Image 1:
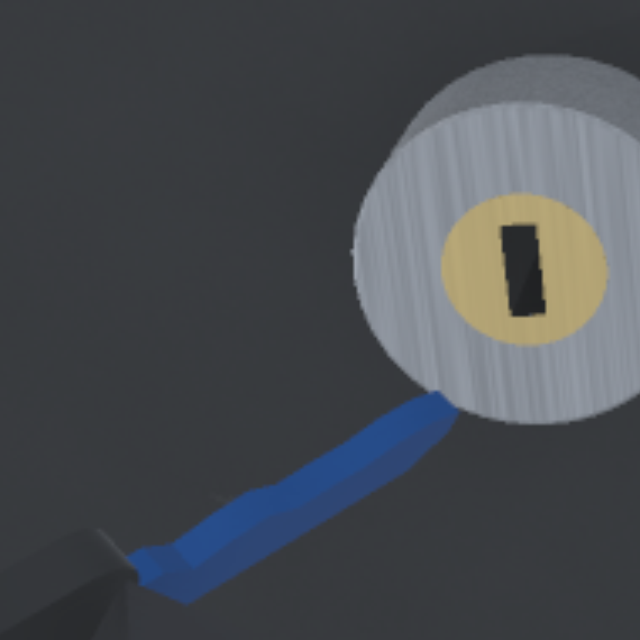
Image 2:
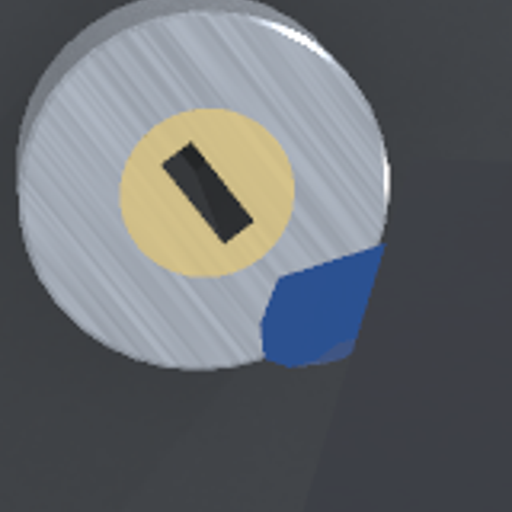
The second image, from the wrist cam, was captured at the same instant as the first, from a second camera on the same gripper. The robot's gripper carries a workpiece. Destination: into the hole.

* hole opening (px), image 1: x=523, y=270
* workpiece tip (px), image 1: x=443, y=410
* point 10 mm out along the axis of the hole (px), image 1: x=502, y=318
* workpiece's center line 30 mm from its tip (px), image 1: x=106, y=611
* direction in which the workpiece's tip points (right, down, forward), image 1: [0.79, -0.41, 0.46]
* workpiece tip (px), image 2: x=276, y=340
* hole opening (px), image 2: x=207, y=193
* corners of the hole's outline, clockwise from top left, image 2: x=160, y=164, x=191, y=141, x=254, y=221, x=224, y=244
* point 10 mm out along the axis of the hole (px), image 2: x=218, y=219
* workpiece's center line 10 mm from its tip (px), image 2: x=358, y=317
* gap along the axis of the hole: 34 mm
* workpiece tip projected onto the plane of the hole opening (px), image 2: x=230, y=229
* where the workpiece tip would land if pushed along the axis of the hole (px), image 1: x=523, y=231
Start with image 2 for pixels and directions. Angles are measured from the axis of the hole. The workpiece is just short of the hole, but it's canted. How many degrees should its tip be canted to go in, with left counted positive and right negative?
-24°
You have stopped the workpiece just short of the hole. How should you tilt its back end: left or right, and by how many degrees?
Left, 24°
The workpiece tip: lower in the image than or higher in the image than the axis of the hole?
lower
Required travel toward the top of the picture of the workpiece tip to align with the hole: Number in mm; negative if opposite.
3
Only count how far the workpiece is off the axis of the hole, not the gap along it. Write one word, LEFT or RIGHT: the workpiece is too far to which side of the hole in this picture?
RIGHT
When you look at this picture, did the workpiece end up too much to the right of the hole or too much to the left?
right
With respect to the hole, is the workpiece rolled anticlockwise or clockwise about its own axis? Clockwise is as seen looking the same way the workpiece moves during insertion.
clockwise
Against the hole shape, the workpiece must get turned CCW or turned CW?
CCW
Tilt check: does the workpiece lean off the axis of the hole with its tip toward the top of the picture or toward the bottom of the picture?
down
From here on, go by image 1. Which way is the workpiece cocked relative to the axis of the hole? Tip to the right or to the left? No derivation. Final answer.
right
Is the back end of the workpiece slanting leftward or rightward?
It slants leftward.
